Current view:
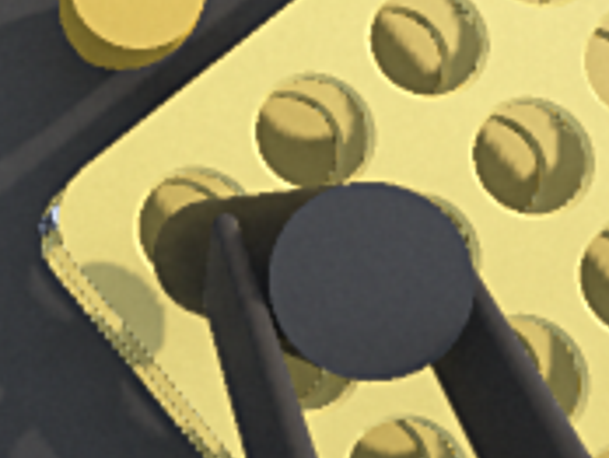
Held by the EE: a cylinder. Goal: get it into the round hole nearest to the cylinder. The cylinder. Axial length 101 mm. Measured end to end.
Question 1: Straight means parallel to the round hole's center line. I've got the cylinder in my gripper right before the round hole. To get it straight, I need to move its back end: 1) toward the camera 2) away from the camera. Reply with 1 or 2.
2

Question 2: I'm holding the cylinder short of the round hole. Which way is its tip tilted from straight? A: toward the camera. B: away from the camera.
B

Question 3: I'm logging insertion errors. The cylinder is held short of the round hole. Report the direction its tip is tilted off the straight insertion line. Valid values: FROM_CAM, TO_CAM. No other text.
FROM_CAM

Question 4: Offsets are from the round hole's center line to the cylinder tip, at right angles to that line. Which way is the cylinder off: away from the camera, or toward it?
toward

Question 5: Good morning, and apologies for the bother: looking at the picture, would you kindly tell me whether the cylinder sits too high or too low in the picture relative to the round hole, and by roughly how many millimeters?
Too low, by 7.7 mm

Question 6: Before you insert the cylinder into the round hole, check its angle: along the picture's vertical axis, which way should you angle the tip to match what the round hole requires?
Down

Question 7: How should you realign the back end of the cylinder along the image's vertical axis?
Tilt it up

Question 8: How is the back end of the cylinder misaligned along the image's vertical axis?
Tilted down
